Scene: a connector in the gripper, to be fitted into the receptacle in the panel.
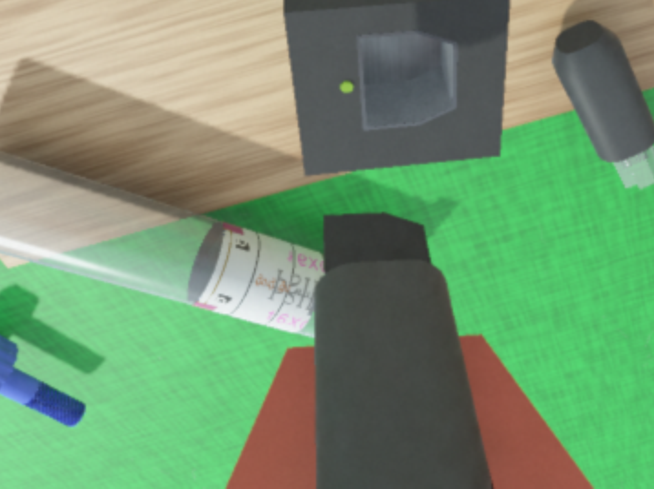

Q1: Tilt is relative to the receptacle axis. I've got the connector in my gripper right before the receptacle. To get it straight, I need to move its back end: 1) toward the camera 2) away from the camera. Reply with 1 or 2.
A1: 2

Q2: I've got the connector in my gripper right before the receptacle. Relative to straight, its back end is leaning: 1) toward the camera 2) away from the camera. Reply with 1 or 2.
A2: 1

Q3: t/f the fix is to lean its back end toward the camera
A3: false

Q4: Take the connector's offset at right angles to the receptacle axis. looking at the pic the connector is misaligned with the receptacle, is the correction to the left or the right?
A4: to the right

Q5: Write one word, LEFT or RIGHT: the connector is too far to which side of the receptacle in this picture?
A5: LEFT

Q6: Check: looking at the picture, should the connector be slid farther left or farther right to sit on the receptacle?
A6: Farther right

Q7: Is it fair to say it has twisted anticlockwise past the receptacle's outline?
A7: No

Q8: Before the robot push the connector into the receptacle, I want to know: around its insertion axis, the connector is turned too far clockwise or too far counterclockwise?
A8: Too far clockwise

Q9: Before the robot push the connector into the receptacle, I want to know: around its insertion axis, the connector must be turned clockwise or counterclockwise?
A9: Counterclockwise

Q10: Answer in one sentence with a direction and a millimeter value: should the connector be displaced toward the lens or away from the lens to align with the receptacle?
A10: It should be displaced 13 mm toward the lens.

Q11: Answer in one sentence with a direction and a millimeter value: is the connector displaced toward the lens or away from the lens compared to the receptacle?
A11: It is displaced 13 mm away from the lens.
